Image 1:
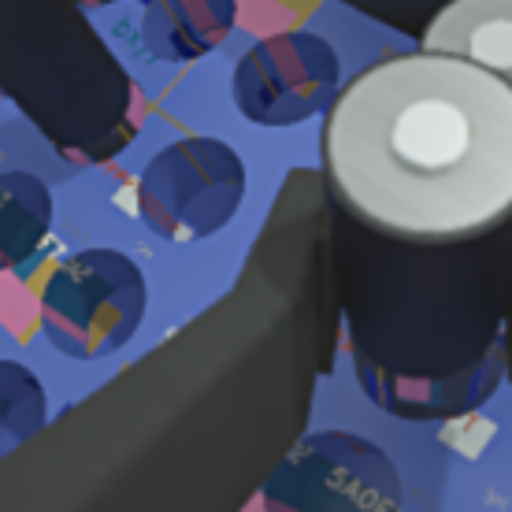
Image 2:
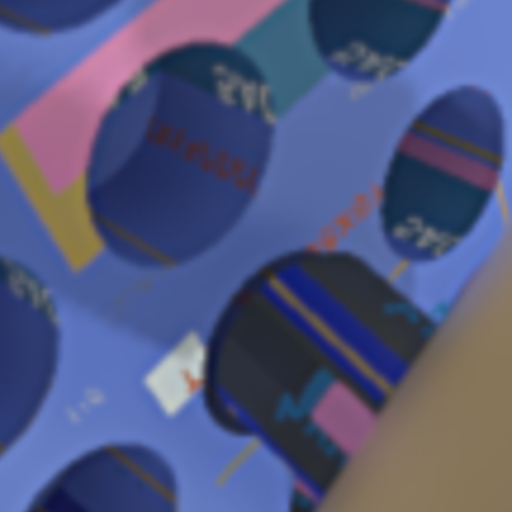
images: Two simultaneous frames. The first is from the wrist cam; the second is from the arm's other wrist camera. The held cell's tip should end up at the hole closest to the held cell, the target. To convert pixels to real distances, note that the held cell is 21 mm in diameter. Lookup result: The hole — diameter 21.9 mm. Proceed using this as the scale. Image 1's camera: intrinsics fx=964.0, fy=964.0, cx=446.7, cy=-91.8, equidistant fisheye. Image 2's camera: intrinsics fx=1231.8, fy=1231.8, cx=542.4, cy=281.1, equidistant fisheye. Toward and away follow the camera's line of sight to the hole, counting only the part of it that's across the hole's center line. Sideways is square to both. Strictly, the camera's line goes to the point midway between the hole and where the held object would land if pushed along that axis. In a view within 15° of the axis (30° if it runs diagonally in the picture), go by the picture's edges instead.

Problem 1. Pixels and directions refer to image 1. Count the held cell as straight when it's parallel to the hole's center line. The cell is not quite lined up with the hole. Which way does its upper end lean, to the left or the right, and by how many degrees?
To the right, 10°
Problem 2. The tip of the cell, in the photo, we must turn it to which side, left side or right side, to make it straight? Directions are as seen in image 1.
right
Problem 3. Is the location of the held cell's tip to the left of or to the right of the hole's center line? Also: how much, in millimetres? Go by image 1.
2.4 mm left
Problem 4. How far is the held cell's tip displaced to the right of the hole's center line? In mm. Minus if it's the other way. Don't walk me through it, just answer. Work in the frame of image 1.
-2.4
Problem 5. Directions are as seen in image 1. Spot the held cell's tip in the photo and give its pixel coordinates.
(421, 358)
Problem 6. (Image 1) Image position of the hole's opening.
(437, 356)
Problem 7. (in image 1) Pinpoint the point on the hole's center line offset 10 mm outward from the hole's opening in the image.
(426, 338)
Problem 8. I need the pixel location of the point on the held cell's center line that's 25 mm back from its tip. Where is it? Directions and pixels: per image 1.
(423, 304)
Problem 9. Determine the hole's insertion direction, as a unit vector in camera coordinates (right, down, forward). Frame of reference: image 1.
[0.16, 0.67, 0.73]
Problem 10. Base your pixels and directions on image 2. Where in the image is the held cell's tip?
(295, 332)
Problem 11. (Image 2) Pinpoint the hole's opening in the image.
(279, 345)
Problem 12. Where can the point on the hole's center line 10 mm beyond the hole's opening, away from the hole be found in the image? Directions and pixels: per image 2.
(345, 385)
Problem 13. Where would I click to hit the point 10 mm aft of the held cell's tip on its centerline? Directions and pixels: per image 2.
(355, 390)
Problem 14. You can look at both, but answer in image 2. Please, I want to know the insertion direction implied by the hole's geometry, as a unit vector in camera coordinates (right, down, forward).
[-0.79, -0.38, 0.48]
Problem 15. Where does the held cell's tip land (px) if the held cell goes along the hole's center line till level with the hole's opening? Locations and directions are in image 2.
(282, 324)
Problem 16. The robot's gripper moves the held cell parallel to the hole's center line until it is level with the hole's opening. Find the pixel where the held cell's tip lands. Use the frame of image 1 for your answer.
(423, 361)
